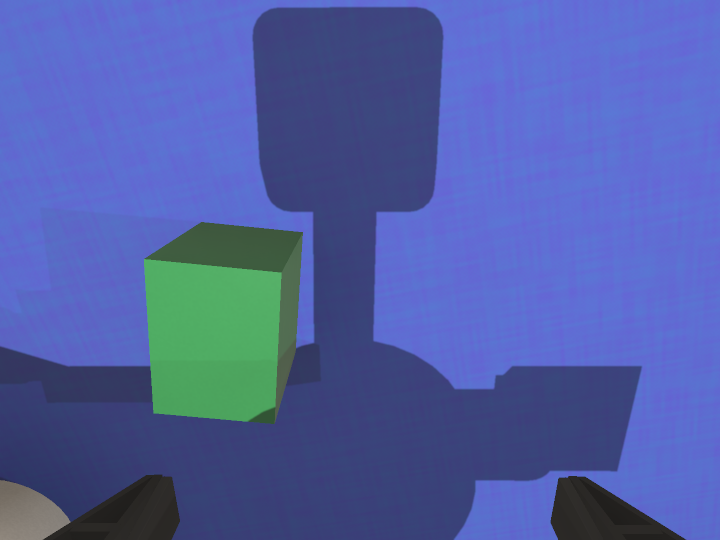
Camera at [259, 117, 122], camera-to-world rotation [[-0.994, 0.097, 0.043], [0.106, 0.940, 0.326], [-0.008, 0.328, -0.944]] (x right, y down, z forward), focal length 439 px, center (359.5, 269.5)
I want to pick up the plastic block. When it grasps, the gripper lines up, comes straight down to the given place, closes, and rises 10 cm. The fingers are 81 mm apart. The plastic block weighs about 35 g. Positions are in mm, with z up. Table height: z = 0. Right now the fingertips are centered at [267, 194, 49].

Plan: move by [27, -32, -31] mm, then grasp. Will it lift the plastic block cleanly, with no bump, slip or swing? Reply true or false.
true
